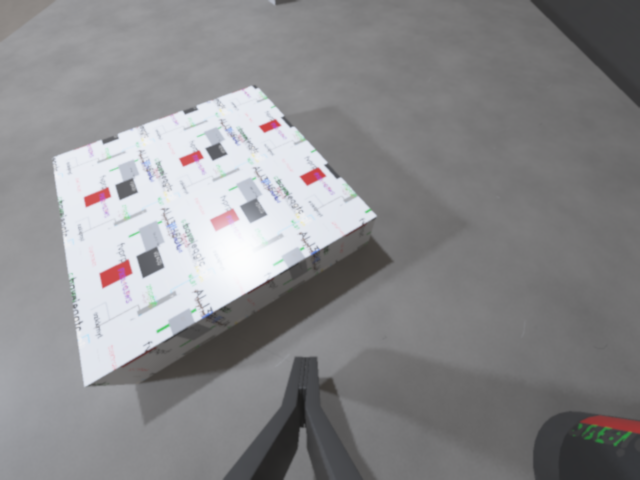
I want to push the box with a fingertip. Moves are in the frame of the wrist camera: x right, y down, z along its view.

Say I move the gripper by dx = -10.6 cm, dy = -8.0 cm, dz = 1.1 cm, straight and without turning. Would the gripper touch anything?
Yes.
